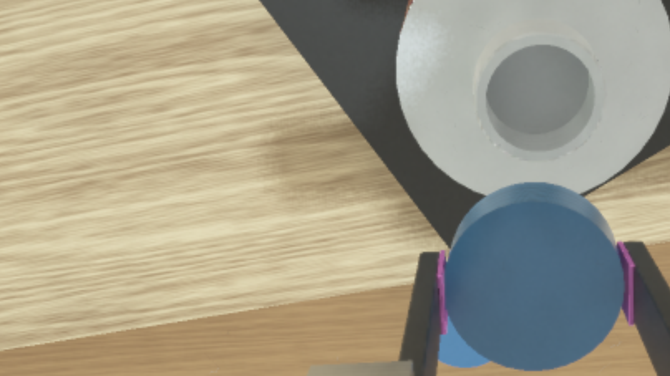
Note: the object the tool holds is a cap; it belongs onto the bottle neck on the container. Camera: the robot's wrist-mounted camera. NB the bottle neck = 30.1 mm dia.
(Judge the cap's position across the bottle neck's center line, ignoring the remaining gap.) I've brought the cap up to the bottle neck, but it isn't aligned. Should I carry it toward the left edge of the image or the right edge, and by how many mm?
The right edge, 7.3 mm
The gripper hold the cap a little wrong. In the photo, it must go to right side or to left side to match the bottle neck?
Right side
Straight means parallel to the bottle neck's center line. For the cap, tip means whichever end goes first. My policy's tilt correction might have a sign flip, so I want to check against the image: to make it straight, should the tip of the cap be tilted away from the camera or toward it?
The tip should be tilted toward the camera.
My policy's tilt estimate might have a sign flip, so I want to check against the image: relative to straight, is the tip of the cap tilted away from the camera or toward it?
The tip is tilted away from the camera.
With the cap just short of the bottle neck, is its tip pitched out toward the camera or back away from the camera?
Back away from the camera
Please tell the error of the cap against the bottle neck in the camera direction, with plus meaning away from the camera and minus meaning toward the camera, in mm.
+25.0 mm
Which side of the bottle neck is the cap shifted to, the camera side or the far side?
The far side, 25.0 mm.
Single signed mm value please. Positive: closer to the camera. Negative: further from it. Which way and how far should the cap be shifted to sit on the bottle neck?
25.0
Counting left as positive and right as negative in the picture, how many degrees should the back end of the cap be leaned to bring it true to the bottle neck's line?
-3°
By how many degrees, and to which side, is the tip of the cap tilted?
3° to the right
